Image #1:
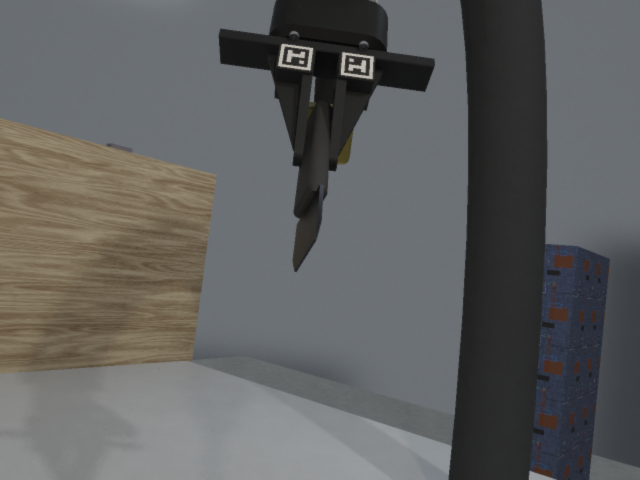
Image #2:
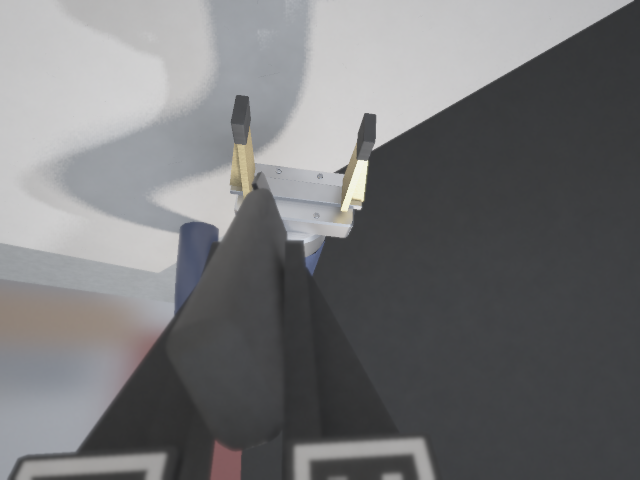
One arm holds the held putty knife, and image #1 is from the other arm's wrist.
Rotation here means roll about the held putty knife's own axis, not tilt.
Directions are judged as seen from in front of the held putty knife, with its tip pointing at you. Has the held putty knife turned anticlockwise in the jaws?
no
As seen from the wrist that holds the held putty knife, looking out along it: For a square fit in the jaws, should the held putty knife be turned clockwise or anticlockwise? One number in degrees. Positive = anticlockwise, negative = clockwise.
-18
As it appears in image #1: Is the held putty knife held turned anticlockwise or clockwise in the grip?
clockwise
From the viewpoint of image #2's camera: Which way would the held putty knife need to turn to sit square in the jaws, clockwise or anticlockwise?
clockwise
